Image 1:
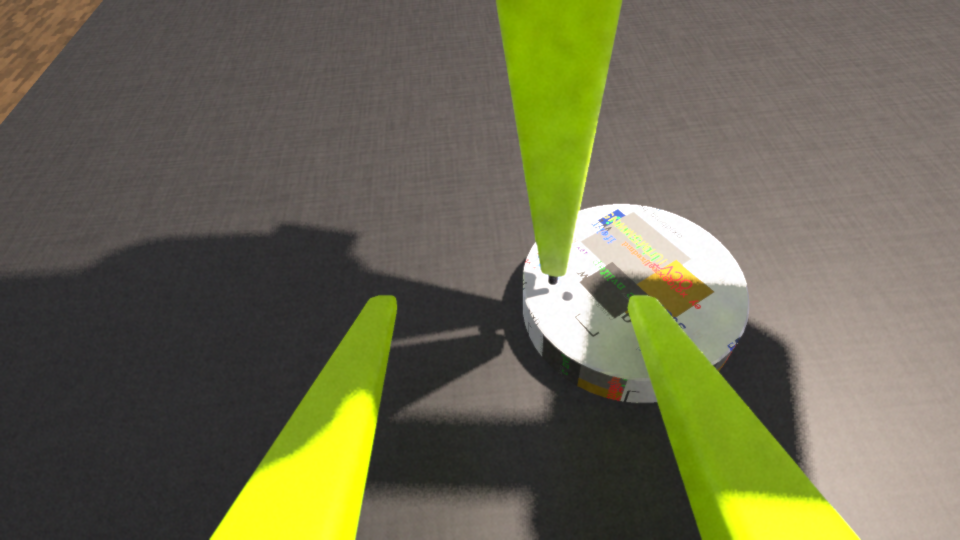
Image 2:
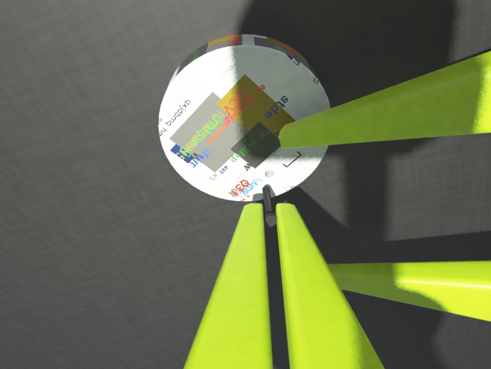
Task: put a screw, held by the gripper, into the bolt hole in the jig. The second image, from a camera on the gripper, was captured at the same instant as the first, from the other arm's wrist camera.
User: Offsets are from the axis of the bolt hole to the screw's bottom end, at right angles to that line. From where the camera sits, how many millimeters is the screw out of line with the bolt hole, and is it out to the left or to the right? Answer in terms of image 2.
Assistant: 2 mm, to the left
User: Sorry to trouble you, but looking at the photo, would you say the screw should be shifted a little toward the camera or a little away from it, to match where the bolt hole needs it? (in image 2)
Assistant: toward
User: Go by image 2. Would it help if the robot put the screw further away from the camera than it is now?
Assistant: No
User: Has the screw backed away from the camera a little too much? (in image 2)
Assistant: Yes
